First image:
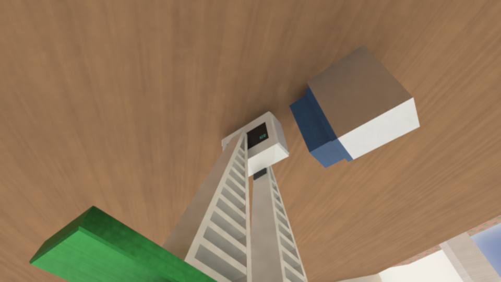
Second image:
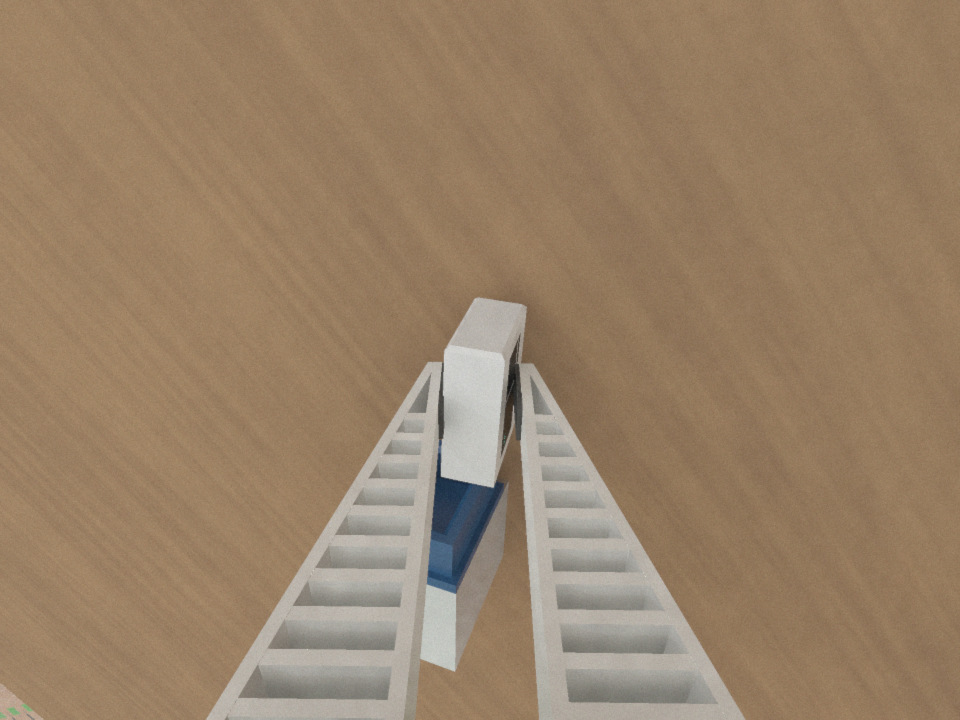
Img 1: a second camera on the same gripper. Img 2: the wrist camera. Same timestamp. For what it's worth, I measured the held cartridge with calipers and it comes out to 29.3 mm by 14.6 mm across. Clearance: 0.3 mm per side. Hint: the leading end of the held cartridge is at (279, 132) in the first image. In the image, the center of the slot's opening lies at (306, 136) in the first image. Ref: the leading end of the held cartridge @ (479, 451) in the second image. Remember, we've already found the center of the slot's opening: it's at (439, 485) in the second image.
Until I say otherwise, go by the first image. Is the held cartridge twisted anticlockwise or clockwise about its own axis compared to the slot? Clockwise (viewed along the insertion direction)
Anticlockwise
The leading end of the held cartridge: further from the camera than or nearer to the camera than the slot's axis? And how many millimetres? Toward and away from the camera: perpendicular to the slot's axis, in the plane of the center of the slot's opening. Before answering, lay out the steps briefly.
The first image: leading end at (279, 132), slot at (306, 136)
The second image: leading end at (479, 451), slot at (439, 485)
Let g be the gap along the axis, d the offset away from the first image's camera, and s the offset downward in the first image
s ≈ -10.8 mm
In the first image it looks 13.0 mm out along the axis: 0.99 g - 0.16 d - 0.01 s = 13.0
In the second image it looks 9.5 mm out along the axis: 0.72 g + 0.62 d - 0.33 s = 9.5
Solving: g = 12.3 mm, d = -4.7 mm
Answer: Nearer, 4.7 mm
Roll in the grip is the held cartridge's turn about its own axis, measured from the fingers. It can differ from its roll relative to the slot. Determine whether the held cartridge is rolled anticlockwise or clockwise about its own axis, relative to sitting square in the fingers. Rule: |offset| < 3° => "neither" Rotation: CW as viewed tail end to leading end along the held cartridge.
Clockwise
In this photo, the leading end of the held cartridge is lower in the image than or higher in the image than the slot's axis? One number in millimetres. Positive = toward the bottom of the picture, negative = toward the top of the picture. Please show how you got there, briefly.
Leading end at (279, 132), slot at (306, 136)
Gap along the axis ≈ 12.3 mm
Pushed straight in, it lands at (296, 121)
Its miss has a component of 17.4 px toward the top of the picture
Scale that way ≈ 1.62 px/mm
Offset = 17.4 / 1.62 = 10.7 mm
Answer: -10.7
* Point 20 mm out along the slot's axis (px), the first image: (280, 151)
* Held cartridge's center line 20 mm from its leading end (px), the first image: (253, 146)
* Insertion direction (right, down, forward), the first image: [0.80, -0.49, -0.35]
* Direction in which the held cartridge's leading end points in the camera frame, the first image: [0.81, -0.47, -0.36]
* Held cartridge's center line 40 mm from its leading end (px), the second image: (488, 329)
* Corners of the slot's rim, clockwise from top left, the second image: (435, 448), (480, 460), (443, 529), (393, 514)
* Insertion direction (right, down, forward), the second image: [-0.03, 0.84, 0.54]
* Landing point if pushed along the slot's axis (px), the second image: (478, 482)
